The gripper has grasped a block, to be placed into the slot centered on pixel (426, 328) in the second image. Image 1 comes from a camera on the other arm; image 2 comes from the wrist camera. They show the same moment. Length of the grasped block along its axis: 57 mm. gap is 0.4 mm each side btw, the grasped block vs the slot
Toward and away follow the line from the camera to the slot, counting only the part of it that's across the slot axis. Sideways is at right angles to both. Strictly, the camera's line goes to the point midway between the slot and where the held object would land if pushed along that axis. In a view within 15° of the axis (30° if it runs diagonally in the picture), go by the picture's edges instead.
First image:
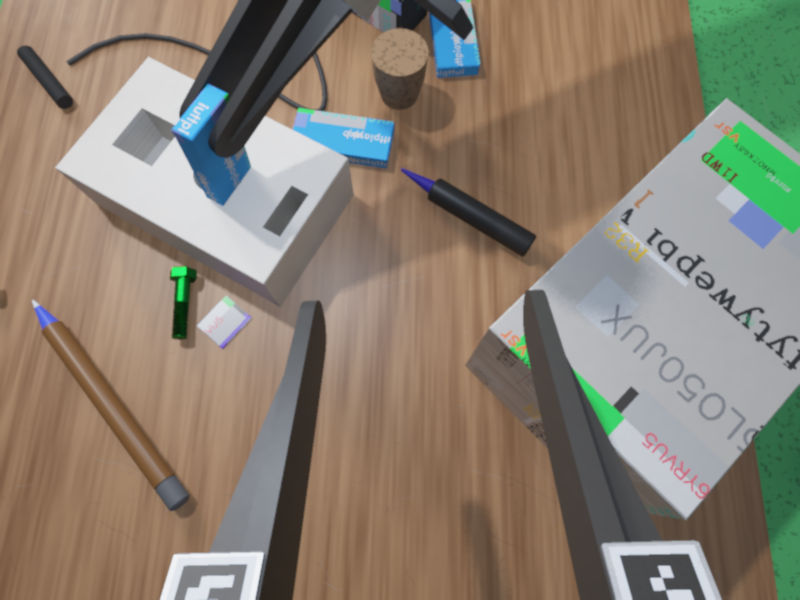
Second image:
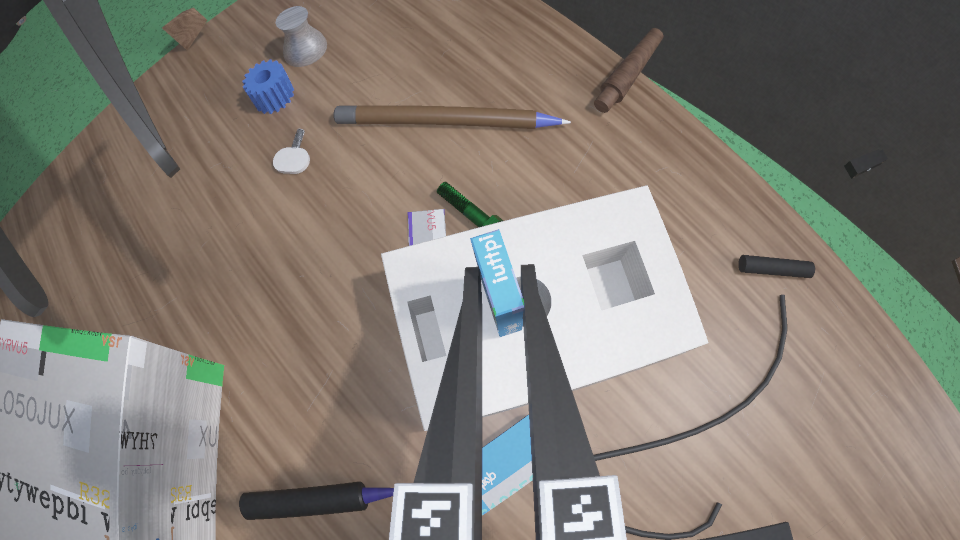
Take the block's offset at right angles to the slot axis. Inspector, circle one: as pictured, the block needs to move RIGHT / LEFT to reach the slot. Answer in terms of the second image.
Left
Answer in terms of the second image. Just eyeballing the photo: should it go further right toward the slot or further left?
It should go further left.
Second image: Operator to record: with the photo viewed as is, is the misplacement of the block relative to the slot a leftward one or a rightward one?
Rightward
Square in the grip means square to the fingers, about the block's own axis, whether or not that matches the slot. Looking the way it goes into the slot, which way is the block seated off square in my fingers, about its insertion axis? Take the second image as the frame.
Counterclockwise
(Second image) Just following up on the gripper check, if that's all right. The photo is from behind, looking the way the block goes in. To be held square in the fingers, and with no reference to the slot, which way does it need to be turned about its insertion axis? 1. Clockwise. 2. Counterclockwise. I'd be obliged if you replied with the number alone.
1
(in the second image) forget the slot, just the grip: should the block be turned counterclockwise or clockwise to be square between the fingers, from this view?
clockwise
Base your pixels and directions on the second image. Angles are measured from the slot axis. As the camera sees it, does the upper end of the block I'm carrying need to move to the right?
Yes
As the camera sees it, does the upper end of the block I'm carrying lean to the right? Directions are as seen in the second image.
No
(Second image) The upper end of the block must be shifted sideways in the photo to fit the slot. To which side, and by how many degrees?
Right, 2.8°
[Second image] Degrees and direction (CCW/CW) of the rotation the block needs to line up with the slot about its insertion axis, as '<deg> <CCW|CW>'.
1.7 CW
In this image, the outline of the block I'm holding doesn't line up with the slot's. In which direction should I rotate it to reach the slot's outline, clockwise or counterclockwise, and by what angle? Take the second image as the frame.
Clockwise, 1.7°.
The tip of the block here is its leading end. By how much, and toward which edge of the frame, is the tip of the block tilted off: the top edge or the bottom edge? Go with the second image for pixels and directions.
3.7° toward the top edge
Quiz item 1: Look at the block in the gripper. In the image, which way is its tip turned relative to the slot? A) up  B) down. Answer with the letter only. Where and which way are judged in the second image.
A
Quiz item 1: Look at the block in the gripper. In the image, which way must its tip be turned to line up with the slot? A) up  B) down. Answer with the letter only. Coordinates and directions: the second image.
B
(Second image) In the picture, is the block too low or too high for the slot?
It's too high in the picture.
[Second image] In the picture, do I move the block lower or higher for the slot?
Move it lower in the picture.
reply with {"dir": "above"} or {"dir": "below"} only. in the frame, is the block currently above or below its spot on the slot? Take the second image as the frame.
{"dir": "above"}
